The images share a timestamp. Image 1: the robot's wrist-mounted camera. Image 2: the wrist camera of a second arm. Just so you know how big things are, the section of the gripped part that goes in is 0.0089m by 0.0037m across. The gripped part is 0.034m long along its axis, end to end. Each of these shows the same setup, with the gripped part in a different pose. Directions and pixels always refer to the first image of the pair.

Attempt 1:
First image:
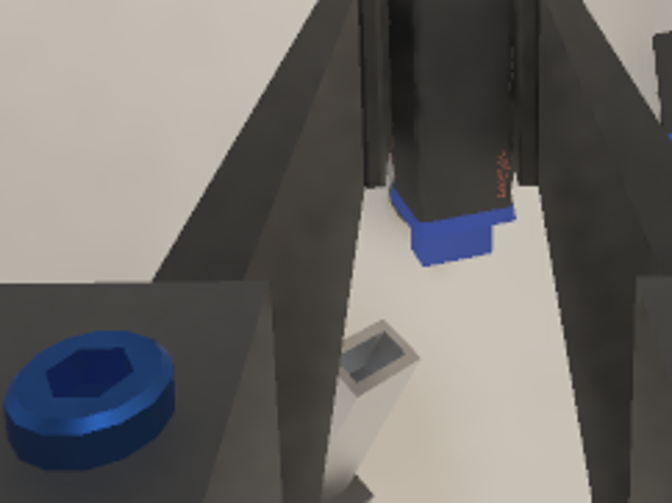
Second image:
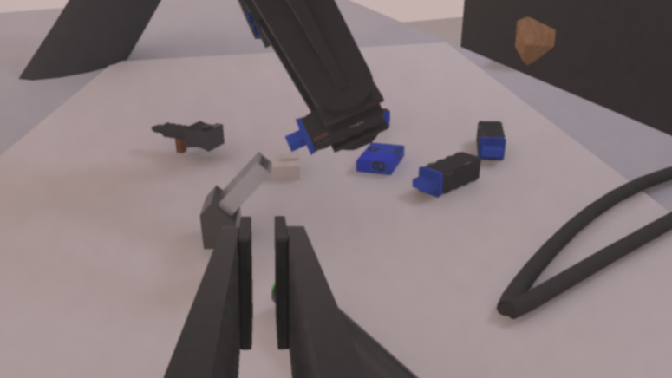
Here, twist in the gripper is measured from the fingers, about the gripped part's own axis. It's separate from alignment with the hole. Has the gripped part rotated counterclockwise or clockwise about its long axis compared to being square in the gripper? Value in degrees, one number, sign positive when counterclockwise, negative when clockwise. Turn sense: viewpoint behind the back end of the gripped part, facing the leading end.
20
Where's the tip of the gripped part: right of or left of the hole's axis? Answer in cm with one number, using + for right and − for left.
0.24
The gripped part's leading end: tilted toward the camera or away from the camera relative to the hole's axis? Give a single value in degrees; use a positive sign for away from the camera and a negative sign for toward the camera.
0
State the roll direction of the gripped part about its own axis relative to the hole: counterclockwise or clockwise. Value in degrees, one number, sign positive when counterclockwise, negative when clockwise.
-33
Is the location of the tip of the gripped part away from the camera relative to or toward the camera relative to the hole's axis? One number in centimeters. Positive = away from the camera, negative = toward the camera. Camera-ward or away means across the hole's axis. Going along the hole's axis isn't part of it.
0.66
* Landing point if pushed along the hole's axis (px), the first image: [406, 334]

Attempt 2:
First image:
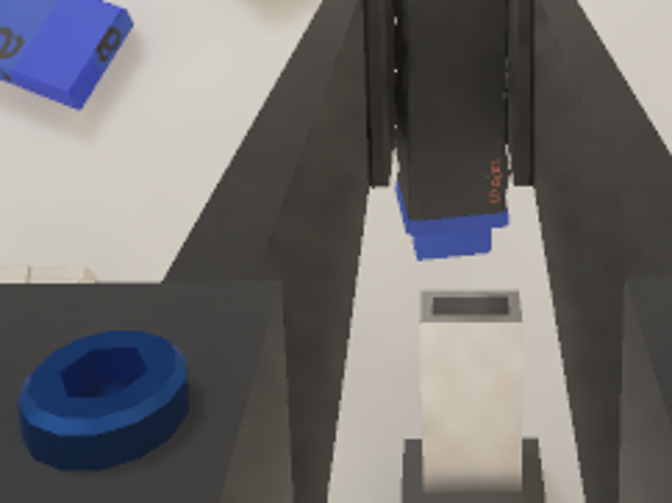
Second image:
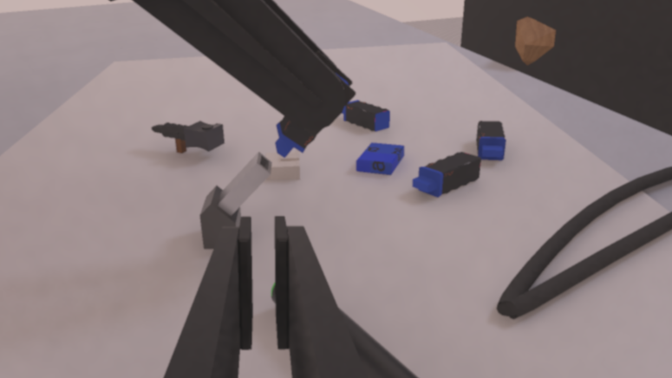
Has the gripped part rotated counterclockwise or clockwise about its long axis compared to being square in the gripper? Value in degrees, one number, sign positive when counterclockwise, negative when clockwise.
10
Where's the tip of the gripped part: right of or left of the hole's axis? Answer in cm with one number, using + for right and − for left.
-0.23
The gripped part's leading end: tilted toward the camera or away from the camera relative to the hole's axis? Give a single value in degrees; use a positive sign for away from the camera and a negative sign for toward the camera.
4
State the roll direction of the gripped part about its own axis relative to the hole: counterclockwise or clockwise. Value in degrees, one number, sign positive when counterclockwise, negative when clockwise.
10
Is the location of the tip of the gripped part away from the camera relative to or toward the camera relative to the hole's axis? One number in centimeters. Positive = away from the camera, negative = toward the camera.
0.14
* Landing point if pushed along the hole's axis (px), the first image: [451, 299]

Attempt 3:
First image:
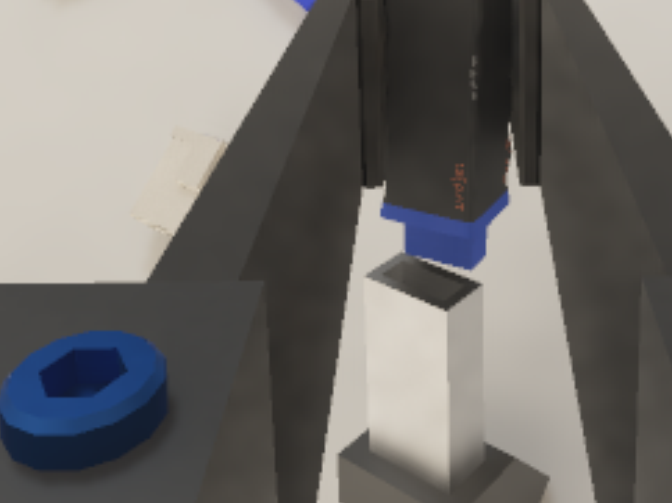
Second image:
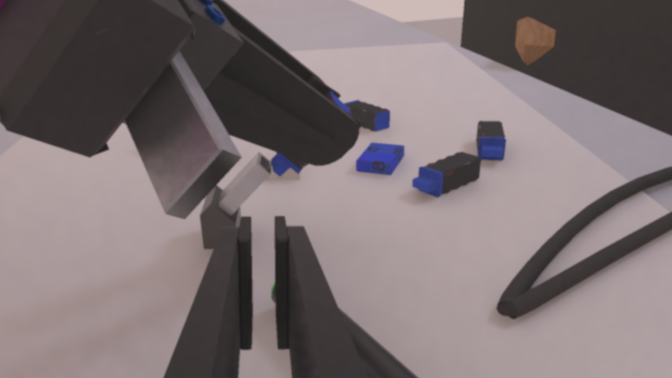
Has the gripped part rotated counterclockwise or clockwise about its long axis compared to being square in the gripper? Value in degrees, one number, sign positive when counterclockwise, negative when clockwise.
-25
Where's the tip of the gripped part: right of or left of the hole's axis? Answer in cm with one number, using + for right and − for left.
0.26
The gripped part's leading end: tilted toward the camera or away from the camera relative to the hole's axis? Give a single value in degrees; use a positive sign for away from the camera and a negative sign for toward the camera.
-2
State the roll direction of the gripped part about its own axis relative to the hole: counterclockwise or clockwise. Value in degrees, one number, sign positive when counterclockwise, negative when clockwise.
12
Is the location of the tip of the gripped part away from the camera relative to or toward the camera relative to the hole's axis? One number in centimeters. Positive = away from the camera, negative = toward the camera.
0.36
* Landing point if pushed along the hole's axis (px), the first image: [444, 262]
